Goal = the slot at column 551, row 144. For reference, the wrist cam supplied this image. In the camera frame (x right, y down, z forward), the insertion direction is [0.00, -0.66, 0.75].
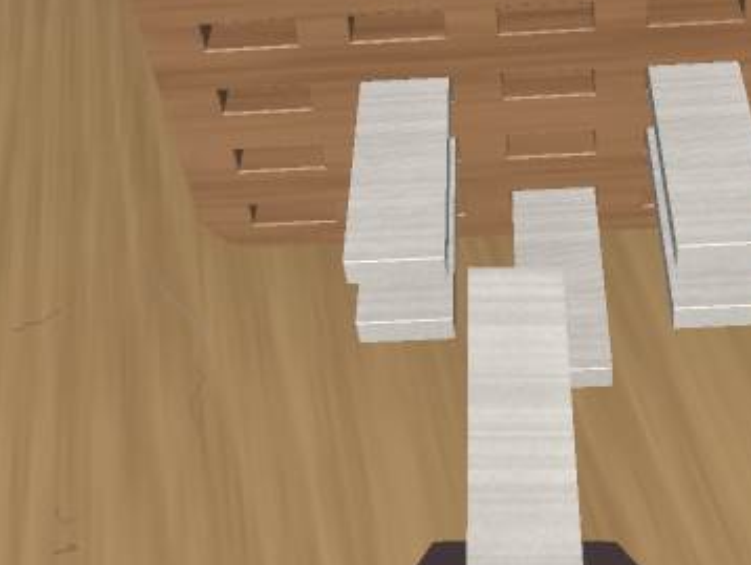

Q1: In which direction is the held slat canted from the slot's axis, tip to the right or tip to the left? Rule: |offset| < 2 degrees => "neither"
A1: neither
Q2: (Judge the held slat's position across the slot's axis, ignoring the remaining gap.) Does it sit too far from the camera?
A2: Yes.
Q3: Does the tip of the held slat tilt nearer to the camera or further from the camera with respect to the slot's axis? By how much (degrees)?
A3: 0 degrees
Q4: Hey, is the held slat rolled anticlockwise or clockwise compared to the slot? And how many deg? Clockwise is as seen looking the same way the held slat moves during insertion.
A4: 4 degrees clockwise
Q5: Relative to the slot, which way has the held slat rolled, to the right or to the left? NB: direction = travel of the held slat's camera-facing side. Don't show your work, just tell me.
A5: Right
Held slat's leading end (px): (514, 276)
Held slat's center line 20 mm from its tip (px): (518, 381)
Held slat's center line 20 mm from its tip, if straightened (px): (518, 381)
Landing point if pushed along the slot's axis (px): (510, 150)
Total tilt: 0 degrees
